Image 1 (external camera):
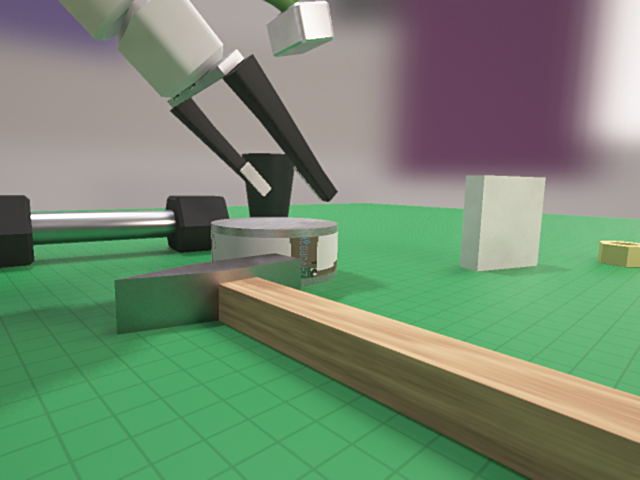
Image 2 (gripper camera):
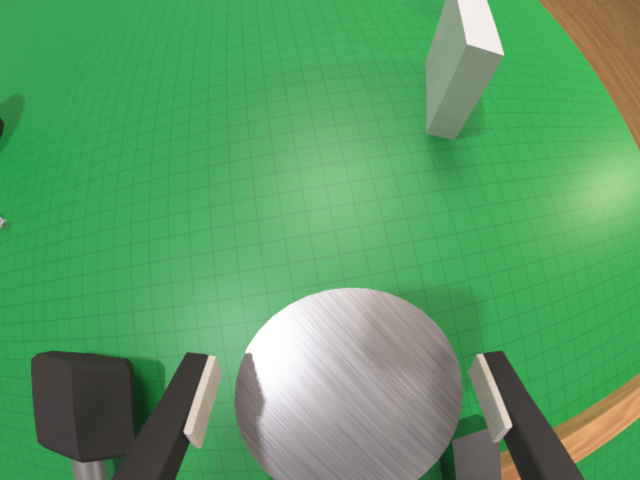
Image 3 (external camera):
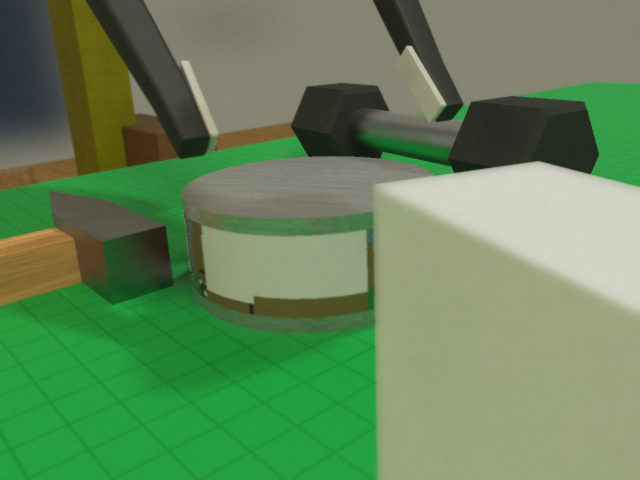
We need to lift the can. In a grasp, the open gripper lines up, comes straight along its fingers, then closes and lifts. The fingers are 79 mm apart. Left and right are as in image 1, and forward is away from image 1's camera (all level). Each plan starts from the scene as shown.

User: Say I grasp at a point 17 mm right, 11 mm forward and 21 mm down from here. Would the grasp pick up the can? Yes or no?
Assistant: No

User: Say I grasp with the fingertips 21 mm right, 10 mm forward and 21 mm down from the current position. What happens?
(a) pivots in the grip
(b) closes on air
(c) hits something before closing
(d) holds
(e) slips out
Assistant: e

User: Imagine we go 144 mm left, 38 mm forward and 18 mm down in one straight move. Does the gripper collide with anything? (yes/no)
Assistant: yes

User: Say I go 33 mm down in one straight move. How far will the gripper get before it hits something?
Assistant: About 16 mm
